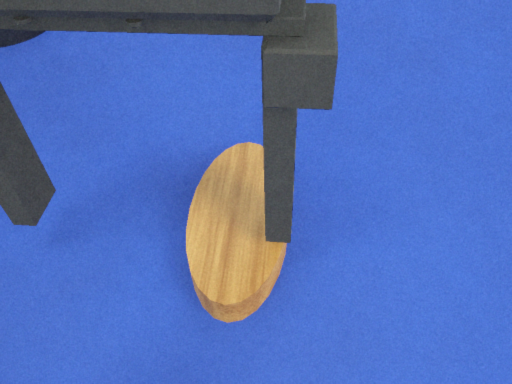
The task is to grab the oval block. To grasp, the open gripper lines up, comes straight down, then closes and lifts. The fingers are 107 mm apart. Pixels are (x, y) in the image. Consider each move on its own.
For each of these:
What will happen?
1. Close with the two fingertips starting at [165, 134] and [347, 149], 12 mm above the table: It slips out as the fingers close.
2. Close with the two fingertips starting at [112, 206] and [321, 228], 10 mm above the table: It's held firmly, and lifts cleanly.
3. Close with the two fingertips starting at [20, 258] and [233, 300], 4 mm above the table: A finger hits the oval block on the way in.
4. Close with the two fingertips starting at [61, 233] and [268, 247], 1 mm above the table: A finger hits the oval block on the way in.
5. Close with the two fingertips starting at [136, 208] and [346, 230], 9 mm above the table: It's held firmly, and lifts cleanly.
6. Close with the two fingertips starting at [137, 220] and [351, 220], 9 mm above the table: It's held firmly, and lifts cleanly.
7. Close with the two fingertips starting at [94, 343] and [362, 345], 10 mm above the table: The fingers miss it, and close on air.
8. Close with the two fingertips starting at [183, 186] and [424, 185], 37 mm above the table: The fingers miss it, and close on air.
